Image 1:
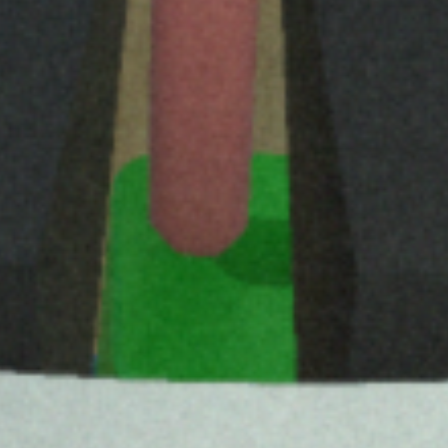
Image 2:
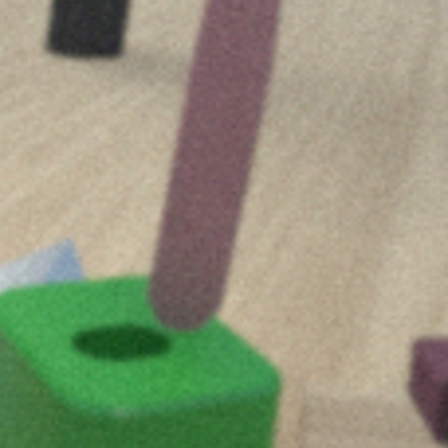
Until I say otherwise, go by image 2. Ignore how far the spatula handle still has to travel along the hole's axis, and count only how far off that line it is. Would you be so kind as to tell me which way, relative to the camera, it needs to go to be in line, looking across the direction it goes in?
Toward the camera

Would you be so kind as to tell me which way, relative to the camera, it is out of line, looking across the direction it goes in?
Away from the camera

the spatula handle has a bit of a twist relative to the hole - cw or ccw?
cw

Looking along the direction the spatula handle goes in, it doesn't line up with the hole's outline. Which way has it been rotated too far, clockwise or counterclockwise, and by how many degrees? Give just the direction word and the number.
clockwise 12

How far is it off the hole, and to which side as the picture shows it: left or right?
8 mm to the right

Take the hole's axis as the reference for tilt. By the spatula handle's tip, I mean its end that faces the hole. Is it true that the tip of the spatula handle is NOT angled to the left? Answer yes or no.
no
